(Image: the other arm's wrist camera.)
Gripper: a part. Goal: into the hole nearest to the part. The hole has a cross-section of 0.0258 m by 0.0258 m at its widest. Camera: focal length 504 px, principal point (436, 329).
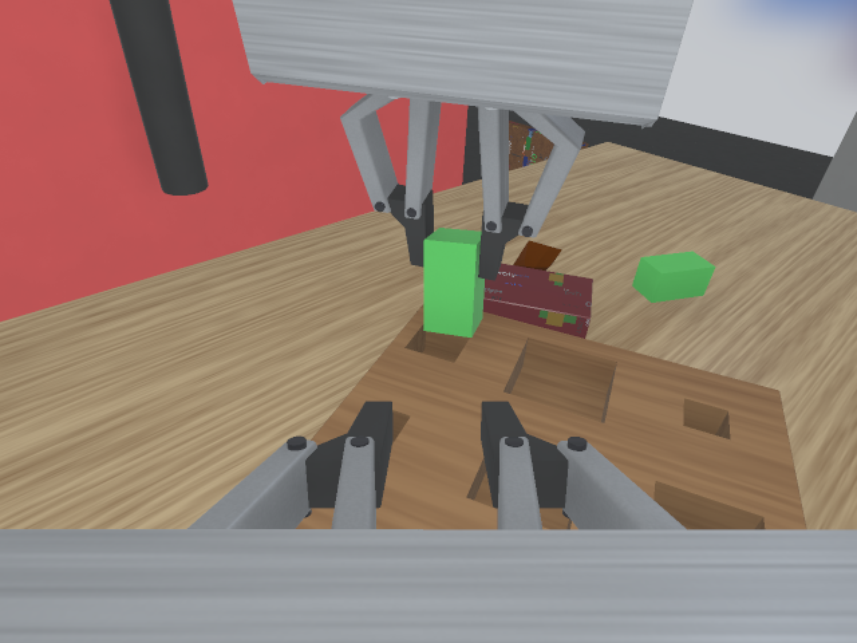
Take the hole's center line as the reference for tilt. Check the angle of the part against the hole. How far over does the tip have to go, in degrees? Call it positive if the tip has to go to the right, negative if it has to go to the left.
-2°
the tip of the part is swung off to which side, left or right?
right
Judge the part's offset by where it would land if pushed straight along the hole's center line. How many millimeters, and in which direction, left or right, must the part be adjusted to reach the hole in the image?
7 mm, left
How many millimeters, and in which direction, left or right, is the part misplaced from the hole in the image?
7 mm, right
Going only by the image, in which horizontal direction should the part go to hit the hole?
Leftward
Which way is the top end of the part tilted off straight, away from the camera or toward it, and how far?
Away from the camera, 11 degrees
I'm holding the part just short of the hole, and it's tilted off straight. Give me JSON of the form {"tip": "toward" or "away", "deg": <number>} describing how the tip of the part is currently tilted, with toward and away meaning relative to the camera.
{"tip": "toward", "deg": 11}
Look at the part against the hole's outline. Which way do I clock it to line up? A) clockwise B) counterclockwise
A
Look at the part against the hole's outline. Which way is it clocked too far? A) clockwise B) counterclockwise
B
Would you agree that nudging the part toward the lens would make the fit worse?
No
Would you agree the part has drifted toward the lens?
No
